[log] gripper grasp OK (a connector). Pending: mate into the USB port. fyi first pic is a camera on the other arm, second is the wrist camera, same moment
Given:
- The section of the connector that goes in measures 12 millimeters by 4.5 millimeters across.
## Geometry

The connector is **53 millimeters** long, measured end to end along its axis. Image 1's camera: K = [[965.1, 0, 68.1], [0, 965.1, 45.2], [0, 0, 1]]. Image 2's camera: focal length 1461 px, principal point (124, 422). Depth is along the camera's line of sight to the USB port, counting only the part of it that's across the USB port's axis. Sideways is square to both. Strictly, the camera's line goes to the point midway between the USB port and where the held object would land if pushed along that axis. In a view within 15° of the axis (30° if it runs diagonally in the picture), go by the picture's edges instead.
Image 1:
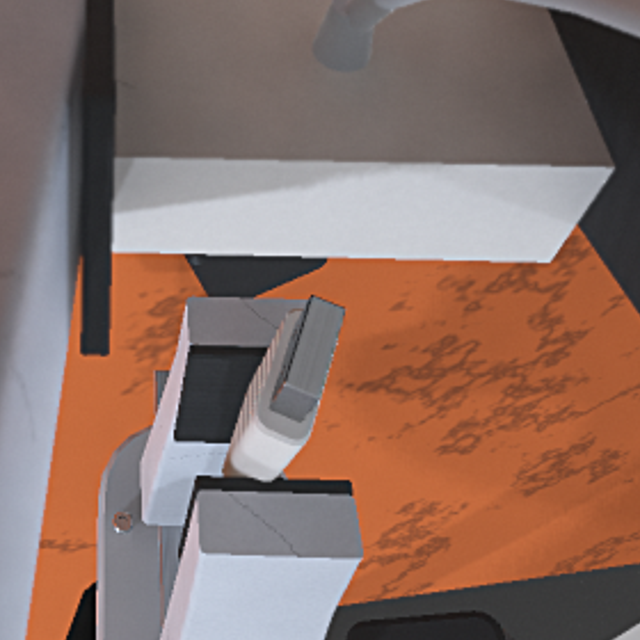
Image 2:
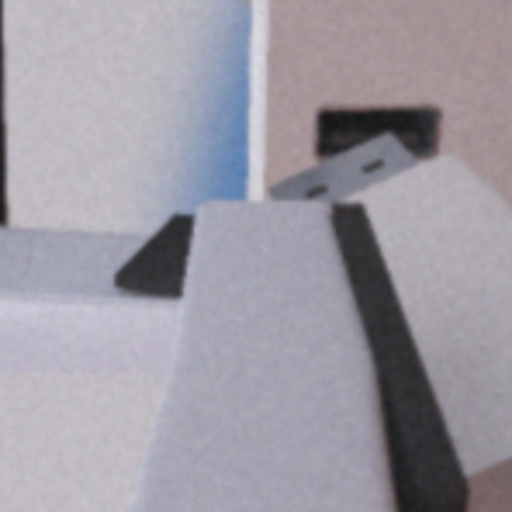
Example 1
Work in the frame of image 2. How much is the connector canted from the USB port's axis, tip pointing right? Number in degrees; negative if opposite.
-7.7
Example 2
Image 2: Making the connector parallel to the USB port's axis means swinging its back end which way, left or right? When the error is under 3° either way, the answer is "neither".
Left
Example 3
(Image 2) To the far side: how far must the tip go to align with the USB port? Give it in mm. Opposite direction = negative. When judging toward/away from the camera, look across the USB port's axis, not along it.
+7.1
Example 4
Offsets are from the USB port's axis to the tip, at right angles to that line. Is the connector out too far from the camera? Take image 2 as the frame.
No
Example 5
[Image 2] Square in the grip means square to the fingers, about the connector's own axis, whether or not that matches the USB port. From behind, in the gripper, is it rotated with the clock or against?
against
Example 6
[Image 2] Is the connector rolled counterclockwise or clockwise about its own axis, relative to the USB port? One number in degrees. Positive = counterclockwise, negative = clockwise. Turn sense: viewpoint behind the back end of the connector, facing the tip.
+22.1
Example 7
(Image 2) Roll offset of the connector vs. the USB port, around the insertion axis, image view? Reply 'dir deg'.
ccw 22.1
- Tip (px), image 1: (315, 344)
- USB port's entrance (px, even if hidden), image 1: (311, 153)
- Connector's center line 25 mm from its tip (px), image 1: (281, 399)
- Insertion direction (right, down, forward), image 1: [-0.01, -0.68, -0.73]
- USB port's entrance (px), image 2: (376, 133)
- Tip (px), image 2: (335, 180)
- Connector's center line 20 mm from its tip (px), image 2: (401, 263)
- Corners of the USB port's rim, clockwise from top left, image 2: (318, 110), (438, 108), (434, 156), (316, 157)
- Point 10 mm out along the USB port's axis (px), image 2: (390, 162)
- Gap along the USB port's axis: 28.1 mm
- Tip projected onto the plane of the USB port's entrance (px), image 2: (306, 95)
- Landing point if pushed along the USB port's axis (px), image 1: (365, 217)
